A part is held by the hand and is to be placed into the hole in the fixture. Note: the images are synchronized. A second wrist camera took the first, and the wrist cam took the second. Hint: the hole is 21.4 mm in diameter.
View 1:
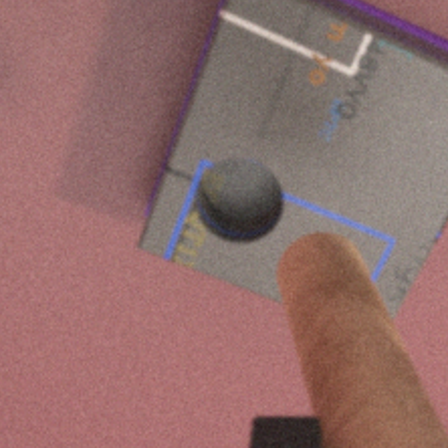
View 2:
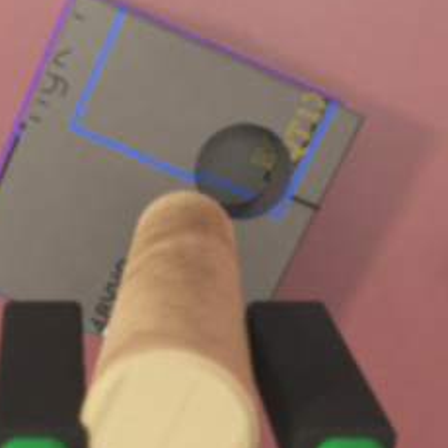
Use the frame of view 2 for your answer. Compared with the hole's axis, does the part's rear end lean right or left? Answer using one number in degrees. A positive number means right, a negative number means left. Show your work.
Tip at [184, 237]
50 mm back along its center line: [177, 328]
If it were straight, that would be at [233, 330]
The difference has a component of 55.4 px left
At about 8.04 px/mm, that's 55.4 / 8.04 = 6.9 mm
Its rear end leans asin(6.9 / 50) = 8° that way, so its tip points right
So: -8

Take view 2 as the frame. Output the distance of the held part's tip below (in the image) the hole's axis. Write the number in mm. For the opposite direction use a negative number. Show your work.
Tip at [184, 237], hole at [243, 172]
Gap along the axis ≈ 46.8 mm
Pushed straight in, it lands at [158, 187]
Its miss has a component of 15.5 px down in the image
Scale that way ≈ 4.52 px/mm
Offset = 15.5 / 4.52 = 3.4 mm
So: 3.4
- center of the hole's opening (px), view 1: [239, 201]
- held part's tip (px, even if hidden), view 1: [319, 270]
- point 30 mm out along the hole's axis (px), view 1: [230, 252]
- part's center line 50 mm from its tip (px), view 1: [373, 417]
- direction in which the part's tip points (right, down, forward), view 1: [-0.14, -0.52, 0.84]
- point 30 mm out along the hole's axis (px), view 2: [271, 199]
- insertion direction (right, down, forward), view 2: [0.00, -0.25, 0.97]
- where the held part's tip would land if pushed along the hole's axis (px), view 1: [315, 188]
